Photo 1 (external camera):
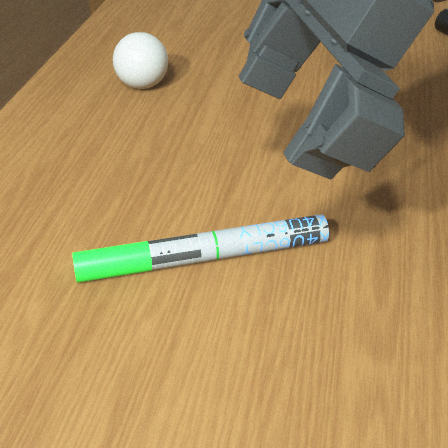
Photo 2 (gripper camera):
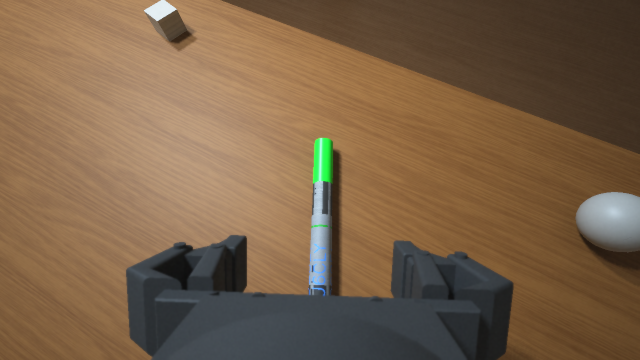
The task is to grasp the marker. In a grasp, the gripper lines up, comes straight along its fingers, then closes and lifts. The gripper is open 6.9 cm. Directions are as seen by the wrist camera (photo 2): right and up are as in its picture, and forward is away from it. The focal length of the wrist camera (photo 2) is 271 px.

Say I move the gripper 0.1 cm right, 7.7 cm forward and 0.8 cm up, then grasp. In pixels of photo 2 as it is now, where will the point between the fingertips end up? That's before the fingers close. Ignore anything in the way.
(320, 222)

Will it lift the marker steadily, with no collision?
Yes.

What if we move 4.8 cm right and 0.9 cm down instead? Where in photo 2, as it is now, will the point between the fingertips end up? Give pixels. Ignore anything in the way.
(419, 282)

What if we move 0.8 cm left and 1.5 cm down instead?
(302, 295)

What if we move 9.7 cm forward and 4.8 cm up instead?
(319, 170)
